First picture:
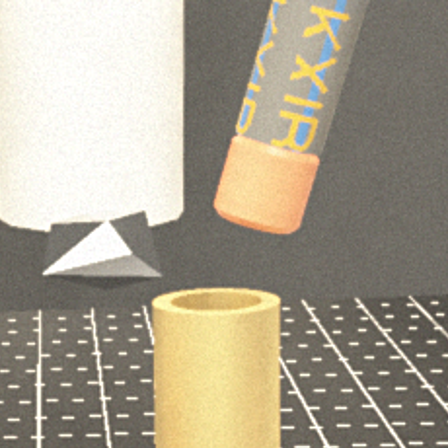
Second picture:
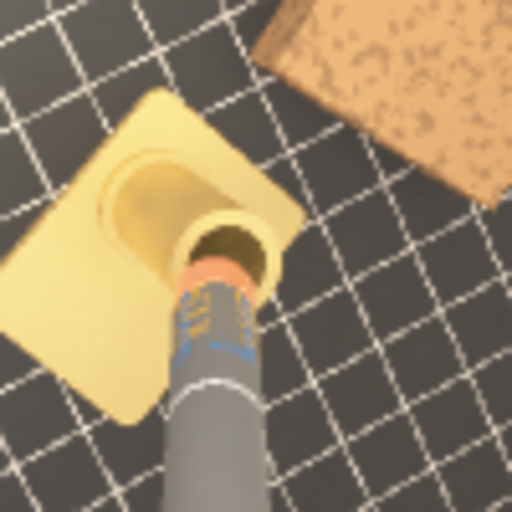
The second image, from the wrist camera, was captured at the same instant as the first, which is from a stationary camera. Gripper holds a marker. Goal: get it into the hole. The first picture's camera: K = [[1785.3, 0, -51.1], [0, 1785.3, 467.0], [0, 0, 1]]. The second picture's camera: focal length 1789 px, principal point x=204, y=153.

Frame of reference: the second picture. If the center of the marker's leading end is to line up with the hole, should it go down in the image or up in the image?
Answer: Up
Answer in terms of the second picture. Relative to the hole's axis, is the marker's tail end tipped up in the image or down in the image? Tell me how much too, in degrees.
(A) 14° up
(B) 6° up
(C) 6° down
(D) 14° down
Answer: C
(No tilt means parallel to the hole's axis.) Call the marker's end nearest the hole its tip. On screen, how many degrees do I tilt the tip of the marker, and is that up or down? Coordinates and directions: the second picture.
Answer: 6°, down
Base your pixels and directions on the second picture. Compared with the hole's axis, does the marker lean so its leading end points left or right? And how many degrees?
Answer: Right, 15°
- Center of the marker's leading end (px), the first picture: x=254, y=222
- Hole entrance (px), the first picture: x=216, y=301
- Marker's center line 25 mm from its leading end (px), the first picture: x=306, y=47
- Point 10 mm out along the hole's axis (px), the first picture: x=215, y=232
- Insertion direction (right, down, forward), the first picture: [0.05, 0.96, 0.29]
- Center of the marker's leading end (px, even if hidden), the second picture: x=214, y=294
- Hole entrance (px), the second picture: x=227, y=265
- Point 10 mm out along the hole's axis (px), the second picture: x=245, y=280
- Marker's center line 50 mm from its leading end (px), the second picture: x=215, y=433
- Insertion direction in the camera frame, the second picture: [-0.27, -0.17, 0.95]
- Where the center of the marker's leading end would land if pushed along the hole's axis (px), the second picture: x=194, y=276
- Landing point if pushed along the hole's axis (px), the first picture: x=254, y=301
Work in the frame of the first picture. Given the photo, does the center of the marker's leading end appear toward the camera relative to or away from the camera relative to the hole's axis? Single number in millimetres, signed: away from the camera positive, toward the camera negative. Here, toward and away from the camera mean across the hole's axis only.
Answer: -0.4
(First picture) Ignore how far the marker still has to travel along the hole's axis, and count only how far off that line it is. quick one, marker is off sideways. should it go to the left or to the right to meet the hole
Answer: to the left
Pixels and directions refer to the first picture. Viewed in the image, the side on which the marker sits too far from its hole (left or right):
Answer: Right
